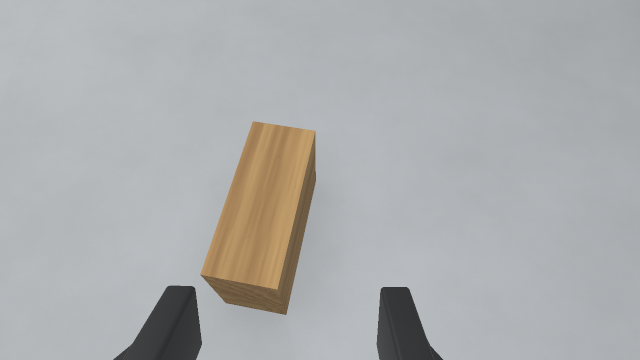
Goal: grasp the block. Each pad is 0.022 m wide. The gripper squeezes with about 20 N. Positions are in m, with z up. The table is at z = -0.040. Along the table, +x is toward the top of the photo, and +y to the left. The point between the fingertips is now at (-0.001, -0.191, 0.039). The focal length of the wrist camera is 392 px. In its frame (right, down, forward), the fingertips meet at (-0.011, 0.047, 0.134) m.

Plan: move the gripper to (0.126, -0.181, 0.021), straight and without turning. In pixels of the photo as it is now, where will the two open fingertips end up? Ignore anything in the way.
(225, 78) and (338, 78)

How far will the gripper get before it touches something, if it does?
All the way

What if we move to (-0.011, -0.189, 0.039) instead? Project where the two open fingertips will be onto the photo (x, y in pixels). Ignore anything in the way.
(189, 348) and (375, 349)

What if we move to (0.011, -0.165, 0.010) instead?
(159, 299) and (304, 300)
